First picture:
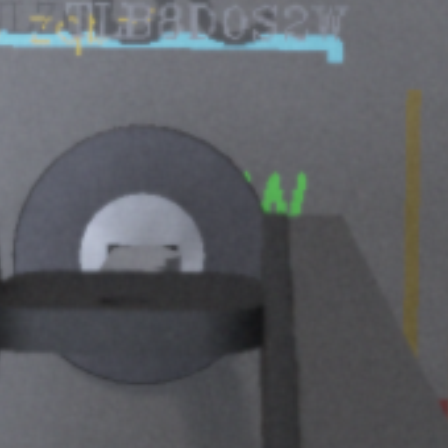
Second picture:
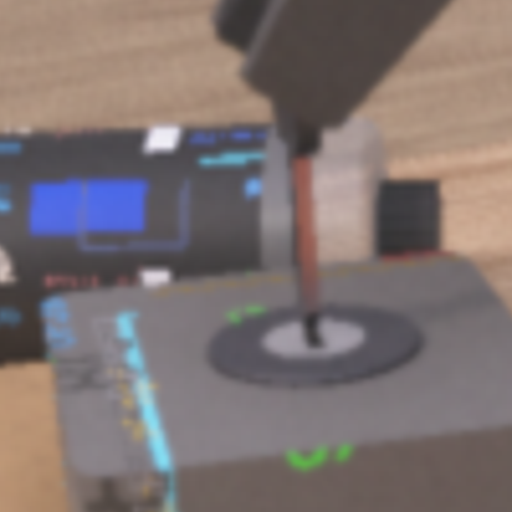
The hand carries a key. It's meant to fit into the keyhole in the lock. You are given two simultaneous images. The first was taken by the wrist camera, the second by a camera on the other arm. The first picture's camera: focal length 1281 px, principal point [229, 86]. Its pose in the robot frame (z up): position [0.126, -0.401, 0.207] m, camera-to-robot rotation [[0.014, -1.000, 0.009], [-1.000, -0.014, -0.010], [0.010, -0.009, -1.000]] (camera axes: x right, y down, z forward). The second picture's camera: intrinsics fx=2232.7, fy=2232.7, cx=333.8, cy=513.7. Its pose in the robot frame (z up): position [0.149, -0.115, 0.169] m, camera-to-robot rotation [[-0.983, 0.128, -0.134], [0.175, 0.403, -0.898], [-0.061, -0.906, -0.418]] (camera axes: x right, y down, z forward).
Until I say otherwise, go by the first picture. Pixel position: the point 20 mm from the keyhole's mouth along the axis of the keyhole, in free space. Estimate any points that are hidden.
[129, 281]
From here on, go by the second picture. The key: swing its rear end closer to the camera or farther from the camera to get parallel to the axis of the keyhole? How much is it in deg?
Closer, 0.1°
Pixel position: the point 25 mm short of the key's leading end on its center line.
[296, 142]
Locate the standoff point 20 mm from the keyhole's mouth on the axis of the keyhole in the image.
[303, 194]
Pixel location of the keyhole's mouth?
[313, 338]
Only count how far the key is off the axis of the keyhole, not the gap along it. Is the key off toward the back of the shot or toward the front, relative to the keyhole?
Toward the back
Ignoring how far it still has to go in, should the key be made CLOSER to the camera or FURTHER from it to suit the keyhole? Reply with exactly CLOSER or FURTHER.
CLOSER
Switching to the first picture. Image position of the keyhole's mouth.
[142, 255]
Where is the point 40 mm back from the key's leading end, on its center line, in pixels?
[124, 317]
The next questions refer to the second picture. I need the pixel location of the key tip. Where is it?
[309, 325]
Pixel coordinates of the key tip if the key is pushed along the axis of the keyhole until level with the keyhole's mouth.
[310, 336]
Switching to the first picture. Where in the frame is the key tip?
[150, 255]
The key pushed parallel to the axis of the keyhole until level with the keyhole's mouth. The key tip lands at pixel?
[151, 253]
